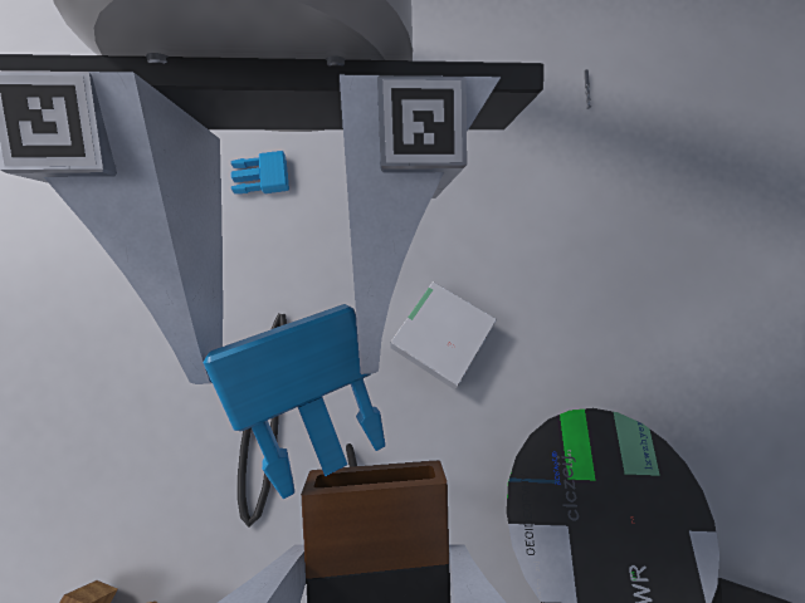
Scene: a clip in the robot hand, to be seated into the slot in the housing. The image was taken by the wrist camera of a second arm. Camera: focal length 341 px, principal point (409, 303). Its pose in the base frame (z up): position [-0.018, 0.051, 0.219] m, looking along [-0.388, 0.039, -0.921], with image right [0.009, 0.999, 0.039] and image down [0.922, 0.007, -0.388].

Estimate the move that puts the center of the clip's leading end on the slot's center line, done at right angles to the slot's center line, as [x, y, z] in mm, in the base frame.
[-1.0, 11.1, -0.9]
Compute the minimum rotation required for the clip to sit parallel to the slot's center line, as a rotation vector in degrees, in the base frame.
[-6, -9, -13]
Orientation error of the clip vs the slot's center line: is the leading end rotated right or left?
right
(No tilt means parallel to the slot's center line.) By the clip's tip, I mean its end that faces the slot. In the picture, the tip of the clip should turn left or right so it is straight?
left
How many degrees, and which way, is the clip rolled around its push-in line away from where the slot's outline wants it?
17° counterclockwise.
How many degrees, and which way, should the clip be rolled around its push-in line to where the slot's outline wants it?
17° clockwise.
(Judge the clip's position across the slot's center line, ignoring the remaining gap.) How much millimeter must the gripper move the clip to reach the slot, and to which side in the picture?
11.1 mm to the right
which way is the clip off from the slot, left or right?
left
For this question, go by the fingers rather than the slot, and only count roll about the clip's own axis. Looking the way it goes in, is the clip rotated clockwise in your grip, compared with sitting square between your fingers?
No
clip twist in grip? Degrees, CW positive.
-18°
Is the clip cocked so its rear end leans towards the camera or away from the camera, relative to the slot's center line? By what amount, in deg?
towards, 7 deg
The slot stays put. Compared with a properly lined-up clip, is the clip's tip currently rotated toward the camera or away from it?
The tip is rotated 7° away from the camera.
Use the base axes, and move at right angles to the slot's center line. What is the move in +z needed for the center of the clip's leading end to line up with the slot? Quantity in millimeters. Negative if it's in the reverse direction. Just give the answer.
-0.9
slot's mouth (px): (375, 476)
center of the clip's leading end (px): (335, 465)
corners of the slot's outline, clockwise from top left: (317, 474), (432, 465), (436, 478), (312, 488)
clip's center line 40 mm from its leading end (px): (284, 335)
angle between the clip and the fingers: 15 deg
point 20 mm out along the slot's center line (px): (372, 408)
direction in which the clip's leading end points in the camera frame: [0.27, 0.94, 0.23]
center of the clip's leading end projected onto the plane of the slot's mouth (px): (335, 481)
